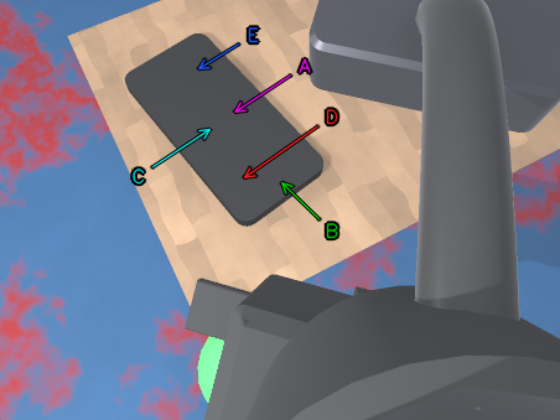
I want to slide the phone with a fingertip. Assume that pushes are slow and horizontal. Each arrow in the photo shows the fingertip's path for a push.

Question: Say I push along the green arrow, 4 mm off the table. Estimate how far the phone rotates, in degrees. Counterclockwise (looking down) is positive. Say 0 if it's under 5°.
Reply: 0
